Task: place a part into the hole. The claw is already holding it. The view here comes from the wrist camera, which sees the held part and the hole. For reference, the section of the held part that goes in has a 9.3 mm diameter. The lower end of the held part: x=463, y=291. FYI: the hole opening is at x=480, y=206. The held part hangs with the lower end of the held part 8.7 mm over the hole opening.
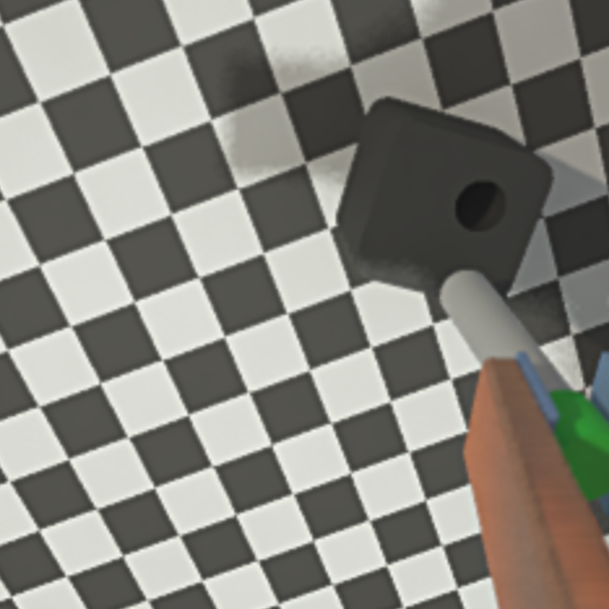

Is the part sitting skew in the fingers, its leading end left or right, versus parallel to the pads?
Left

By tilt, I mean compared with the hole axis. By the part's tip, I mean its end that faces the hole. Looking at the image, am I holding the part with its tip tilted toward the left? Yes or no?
Yes

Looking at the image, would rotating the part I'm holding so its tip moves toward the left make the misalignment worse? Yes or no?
Yes

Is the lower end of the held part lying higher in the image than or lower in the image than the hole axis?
Lower

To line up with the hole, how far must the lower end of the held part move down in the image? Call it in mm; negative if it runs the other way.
-13

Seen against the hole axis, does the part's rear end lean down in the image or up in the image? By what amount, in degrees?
Down, 4 degrees

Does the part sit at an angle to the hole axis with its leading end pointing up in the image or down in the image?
Up
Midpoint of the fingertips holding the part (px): x=550, y=402
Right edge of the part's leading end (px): x=485, y=290
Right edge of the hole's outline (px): x=506, y=205
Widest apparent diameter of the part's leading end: 46 px
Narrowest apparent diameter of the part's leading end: 39 px
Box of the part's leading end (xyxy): [441, 270, 485, 312]
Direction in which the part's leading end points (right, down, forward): [-0.16, -0.50, 0.85]
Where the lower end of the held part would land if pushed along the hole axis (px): x=451, y=275
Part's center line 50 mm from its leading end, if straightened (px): x=554, y=417
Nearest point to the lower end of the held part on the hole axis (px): x=493, y=219
